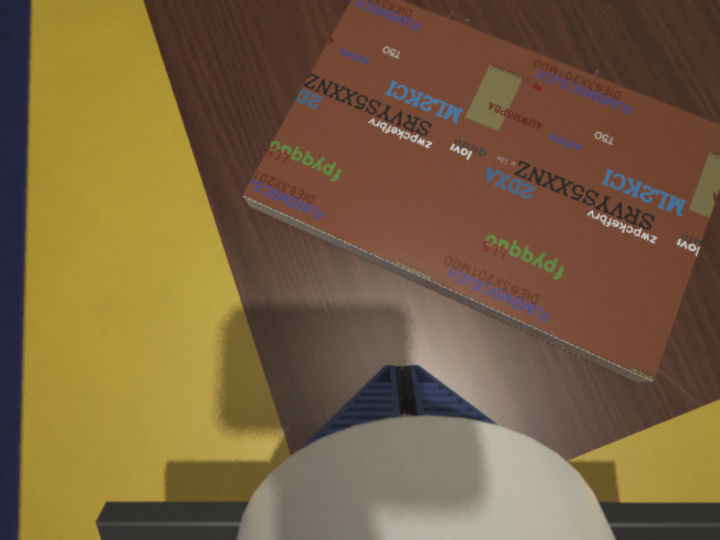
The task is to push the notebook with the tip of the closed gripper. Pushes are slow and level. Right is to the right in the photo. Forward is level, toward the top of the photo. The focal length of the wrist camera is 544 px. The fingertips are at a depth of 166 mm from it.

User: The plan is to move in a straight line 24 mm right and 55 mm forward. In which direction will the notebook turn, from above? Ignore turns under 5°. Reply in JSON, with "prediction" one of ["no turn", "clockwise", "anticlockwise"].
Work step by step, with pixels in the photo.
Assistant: The push goes from (401, 372) to (472, 203).
In the photo, it goes mostly up.
The center of mass is at (488, 170).
The push's line passes through the center of mass.
Pushing up, through the center of mass, slides it with almost no turn.
Answer: {"prediction": "no turn"}
